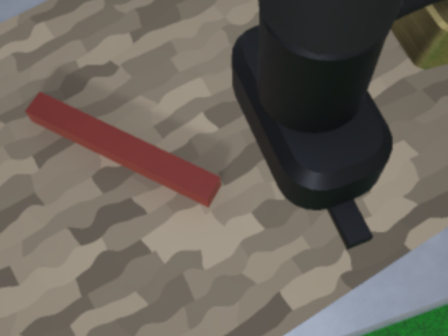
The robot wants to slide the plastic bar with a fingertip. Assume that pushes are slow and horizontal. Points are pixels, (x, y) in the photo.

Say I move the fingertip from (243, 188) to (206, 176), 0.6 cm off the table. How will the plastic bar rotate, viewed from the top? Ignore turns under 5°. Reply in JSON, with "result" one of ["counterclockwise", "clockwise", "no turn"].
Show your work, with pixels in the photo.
In the photo, it goes mostly left.
The center of mass is at (121, 147).
The push's line passes through the center of mass.
Pushing left, through the center of mass, slides it with almost no turn.
Answer: {"result": "no turn"}
